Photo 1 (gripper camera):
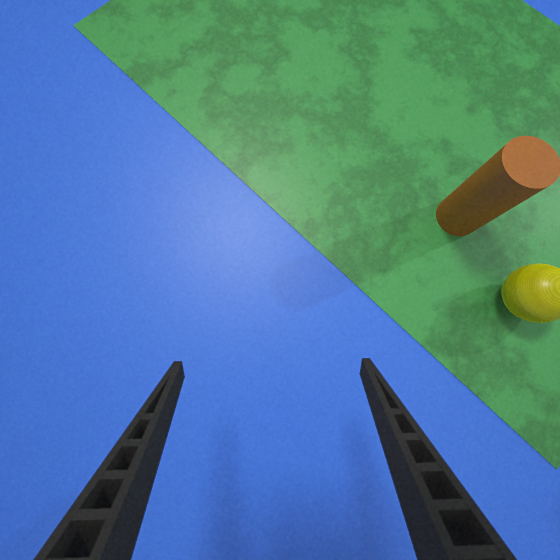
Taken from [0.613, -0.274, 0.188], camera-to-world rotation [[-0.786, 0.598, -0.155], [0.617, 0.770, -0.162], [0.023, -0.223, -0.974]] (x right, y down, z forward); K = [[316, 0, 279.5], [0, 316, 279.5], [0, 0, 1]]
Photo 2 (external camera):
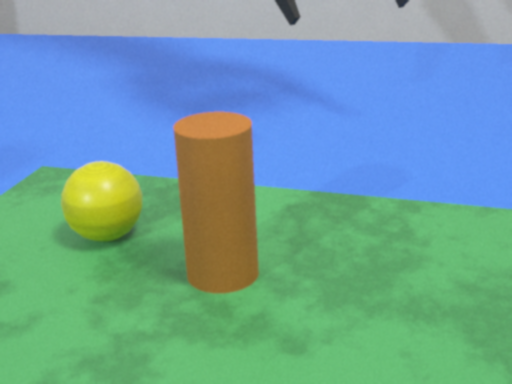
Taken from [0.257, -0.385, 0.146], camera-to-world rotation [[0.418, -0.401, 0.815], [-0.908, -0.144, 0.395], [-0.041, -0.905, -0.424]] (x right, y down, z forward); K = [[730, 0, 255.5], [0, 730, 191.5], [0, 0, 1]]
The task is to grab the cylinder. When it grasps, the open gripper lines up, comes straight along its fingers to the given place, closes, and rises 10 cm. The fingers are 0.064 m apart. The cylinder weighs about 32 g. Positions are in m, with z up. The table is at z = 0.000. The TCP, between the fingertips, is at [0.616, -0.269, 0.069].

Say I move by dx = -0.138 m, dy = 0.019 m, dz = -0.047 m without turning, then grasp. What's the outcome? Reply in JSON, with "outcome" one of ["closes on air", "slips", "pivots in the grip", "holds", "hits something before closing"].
{"outcome": "closes on air"}
